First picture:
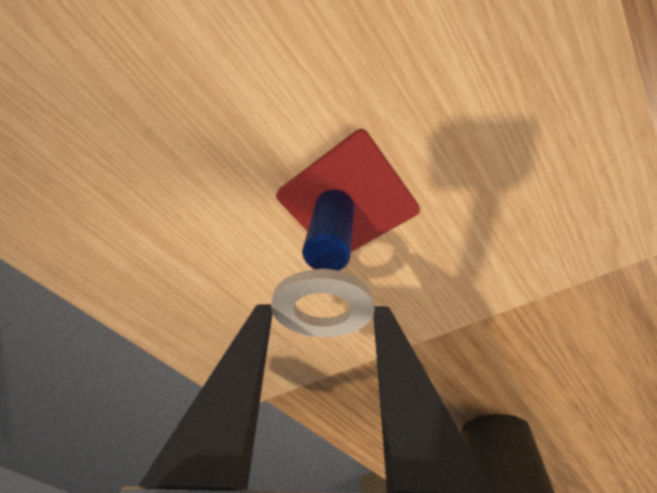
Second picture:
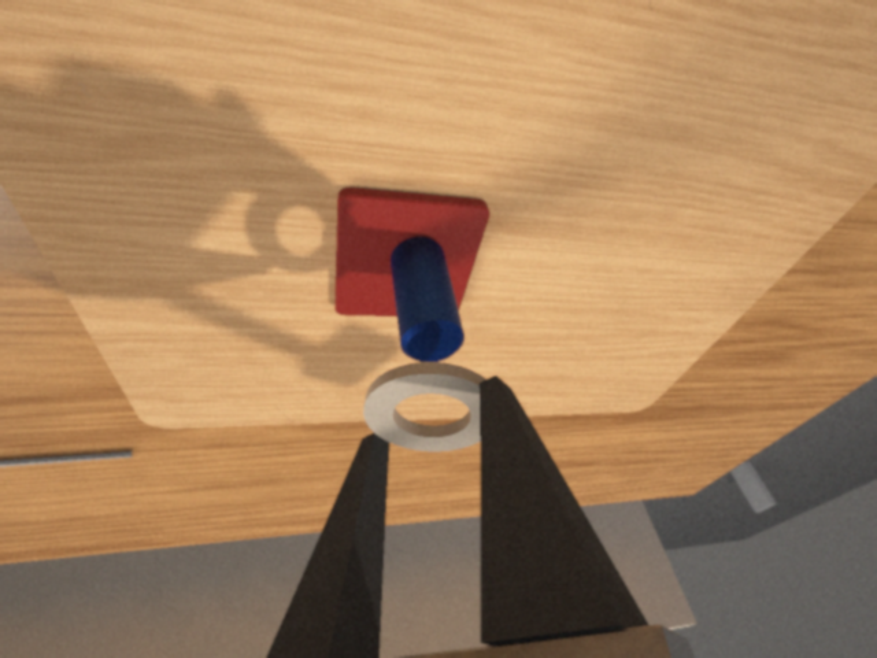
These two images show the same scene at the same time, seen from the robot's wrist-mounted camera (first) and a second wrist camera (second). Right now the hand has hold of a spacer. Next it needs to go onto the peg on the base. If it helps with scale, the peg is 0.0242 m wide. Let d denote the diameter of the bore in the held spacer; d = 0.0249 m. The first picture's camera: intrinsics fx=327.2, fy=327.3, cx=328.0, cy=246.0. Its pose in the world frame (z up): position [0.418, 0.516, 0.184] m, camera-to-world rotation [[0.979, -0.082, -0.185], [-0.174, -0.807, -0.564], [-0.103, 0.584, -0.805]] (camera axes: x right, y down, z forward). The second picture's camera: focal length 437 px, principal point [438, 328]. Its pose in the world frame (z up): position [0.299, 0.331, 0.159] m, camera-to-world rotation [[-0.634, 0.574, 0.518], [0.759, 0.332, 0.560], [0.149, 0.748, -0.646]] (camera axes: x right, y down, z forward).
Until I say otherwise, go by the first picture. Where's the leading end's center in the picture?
[323, 301]

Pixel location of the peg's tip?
[325, 257]

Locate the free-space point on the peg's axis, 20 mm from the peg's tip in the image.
[320, 284]

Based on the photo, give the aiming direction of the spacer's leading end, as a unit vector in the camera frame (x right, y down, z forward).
[0.02, -0.71, 0.70]

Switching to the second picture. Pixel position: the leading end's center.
[432, 404]

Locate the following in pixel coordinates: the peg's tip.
[433, 346]

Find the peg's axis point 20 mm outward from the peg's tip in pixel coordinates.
[441, 391]

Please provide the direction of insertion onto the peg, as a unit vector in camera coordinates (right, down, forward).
[-0.15, -0.75, 0.65]

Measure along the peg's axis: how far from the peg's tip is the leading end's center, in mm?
26 mm

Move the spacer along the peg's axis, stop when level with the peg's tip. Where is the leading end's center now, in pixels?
[422, 343]

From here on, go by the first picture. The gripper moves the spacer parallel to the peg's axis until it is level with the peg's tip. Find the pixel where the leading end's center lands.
[329, 264]

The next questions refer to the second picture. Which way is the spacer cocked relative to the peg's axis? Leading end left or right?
Right

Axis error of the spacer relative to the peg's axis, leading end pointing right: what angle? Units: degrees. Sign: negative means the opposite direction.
+9

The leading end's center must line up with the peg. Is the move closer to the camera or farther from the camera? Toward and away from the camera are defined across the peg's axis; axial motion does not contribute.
Farther

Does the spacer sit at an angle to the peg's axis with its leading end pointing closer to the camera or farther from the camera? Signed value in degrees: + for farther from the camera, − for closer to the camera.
+5

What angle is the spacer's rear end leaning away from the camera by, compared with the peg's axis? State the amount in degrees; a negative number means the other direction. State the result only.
-5
